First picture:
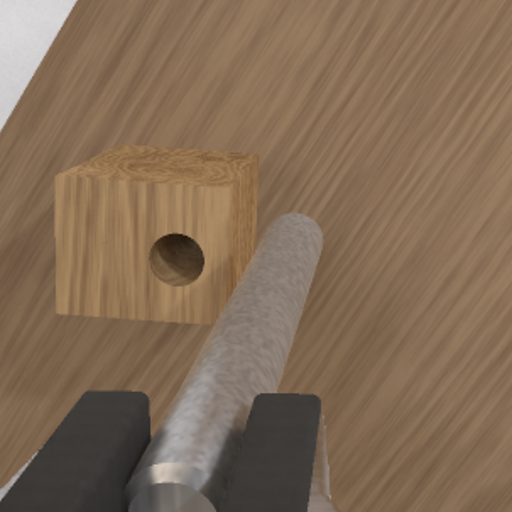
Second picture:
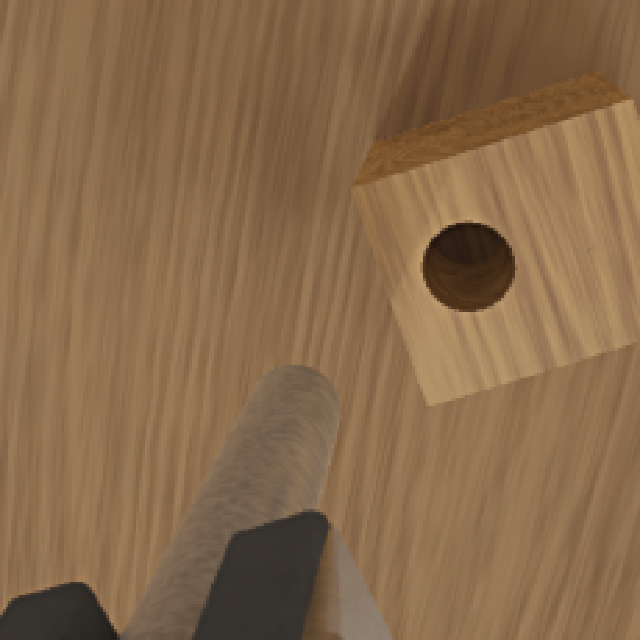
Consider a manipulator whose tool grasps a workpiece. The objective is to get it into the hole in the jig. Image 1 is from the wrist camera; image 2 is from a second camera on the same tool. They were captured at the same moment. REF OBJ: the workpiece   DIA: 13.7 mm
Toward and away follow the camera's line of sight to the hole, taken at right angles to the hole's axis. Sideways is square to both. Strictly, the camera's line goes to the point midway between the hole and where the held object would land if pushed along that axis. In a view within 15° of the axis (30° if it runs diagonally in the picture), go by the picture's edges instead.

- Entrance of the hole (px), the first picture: (176, 260)
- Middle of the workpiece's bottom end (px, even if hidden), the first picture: (295, 237)
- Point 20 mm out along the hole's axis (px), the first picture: (151, 291)
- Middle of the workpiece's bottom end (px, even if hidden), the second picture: (296, 405)
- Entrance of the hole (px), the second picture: (468, 267)
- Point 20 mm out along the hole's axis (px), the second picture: (470, 307)
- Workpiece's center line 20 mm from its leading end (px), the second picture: (278, 450)
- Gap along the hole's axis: 8 mm
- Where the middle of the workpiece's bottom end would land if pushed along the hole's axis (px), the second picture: (303, 387)
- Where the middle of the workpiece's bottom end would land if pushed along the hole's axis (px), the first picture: (298, 228)
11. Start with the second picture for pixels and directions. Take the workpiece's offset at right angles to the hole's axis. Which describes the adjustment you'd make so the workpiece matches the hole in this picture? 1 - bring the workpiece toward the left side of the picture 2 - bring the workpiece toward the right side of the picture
2
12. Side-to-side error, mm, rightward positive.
-21 mm
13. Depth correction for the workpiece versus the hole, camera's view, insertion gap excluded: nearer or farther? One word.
nearer
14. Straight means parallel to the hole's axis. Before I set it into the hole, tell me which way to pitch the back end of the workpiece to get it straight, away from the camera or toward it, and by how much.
Away from the camera by 5°
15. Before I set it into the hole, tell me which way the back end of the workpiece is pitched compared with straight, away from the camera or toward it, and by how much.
Toward the camera by 5°
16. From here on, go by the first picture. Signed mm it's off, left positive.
-22 mm
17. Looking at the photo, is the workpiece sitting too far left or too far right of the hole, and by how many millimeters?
Too far right, 22 mm
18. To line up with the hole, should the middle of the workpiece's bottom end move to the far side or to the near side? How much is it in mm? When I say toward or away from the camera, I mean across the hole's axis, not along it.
23 mm to the far side
